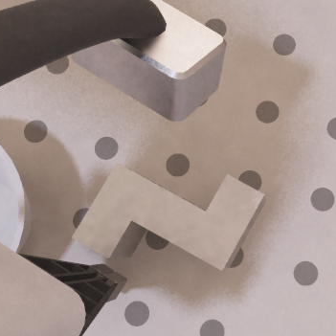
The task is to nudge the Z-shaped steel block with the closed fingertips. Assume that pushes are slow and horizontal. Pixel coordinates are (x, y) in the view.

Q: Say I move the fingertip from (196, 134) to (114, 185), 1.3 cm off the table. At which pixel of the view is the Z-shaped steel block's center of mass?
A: (176, 217)

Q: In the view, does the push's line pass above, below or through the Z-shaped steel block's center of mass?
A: Above it

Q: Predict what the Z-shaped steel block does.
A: It slides, and turns counterclockwise by about 20° (seen from above).
